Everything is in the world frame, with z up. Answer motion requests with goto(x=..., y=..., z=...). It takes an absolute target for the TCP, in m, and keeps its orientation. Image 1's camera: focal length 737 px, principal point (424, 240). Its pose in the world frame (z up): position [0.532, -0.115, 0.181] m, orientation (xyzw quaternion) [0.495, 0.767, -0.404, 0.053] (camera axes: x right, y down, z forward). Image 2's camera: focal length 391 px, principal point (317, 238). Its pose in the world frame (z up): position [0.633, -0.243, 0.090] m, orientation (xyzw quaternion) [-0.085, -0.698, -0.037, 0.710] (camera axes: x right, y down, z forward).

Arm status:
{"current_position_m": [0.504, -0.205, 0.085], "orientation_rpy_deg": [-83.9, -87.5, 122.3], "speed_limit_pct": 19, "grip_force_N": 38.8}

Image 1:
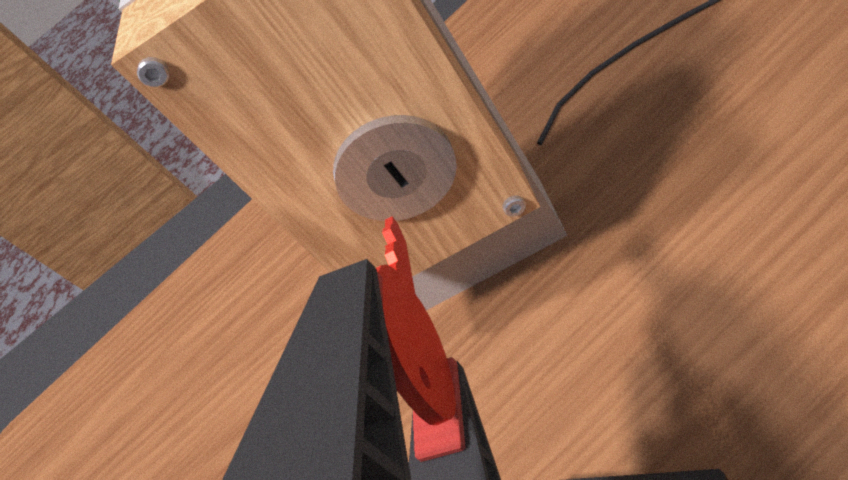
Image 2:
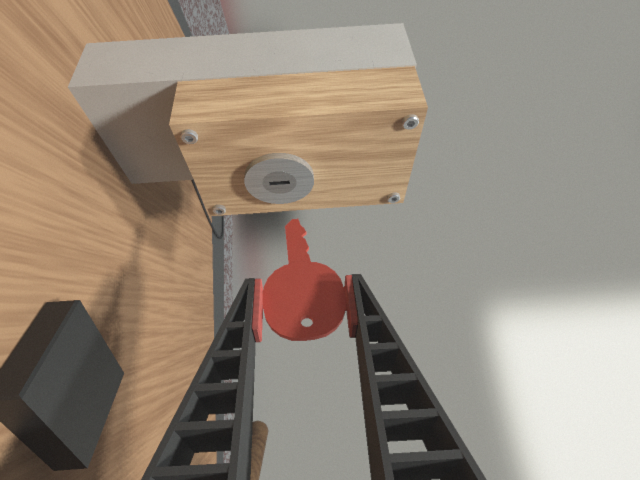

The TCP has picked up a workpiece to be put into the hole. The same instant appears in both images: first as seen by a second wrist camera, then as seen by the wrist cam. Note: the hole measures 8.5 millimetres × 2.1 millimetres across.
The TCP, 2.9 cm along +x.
goto(x=0.533, y=-0.205, z=0.085)
